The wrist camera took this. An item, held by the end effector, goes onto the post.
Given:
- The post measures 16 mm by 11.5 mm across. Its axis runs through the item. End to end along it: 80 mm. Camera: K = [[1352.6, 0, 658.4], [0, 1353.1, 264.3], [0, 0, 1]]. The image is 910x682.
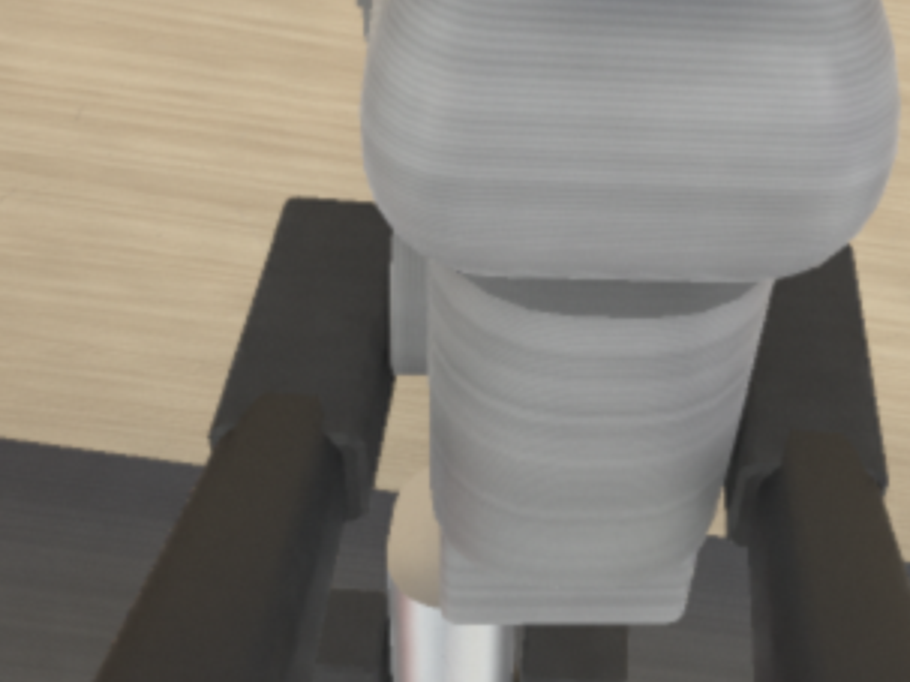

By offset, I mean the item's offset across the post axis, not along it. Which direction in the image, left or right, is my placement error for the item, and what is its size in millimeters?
Right, 8.9 mm
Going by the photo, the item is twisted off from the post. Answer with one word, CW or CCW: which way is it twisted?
CCW
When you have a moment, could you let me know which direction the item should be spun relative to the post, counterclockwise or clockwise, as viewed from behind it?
Clockwise
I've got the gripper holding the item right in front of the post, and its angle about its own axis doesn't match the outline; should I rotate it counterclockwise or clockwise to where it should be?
Rotate it 5° clockwise.
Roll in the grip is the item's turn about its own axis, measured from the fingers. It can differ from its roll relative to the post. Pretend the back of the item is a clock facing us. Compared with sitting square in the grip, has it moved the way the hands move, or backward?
It has moved backward, 5°.
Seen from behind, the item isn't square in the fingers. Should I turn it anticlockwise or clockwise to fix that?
clockwise
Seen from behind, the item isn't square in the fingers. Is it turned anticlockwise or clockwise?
anticlockwise
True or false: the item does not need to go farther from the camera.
False
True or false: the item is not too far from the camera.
True
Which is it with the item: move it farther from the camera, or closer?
Move it farther from the camera, 0.8 mm.
